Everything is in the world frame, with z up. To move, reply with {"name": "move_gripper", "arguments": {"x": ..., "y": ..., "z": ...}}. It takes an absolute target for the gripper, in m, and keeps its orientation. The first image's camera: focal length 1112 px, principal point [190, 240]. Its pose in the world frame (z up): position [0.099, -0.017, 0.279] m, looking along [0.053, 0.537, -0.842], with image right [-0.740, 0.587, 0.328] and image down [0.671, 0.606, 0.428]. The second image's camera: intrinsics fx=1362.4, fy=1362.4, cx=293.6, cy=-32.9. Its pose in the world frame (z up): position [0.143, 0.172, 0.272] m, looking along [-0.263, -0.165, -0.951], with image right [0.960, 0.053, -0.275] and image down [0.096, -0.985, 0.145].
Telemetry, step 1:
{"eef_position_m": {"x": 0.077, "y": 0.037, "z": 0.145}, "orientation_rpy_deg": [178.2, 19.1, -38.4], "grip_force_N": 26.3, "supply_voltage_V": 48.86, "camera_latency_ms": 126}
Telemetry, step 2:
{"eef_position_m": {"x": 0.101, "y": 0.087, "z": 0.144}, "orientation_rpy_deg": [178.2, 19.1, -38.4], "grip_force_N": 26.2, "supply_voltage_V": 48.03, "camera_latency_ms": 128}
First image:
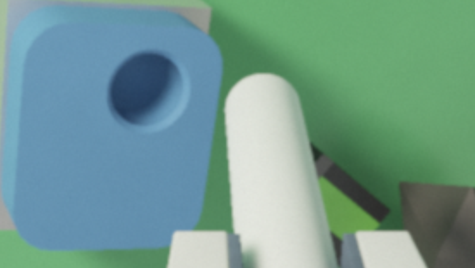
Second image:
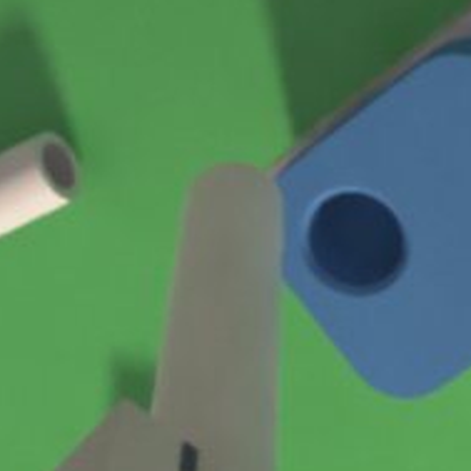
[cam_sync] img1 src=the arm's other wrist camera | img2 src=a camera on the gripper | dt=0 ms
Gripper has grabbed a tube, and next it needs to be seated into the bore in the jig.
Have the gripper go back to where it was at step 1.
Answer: {"name": "move_gripper", "arguments": {"x": 0.077, "y": 0.037, "z": 0.145}}
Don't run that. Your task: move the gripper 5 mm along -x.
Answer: {"name": "move_gripper", "arguments": {"x": 0.096, "y": 0.087, "z": 0.144}}
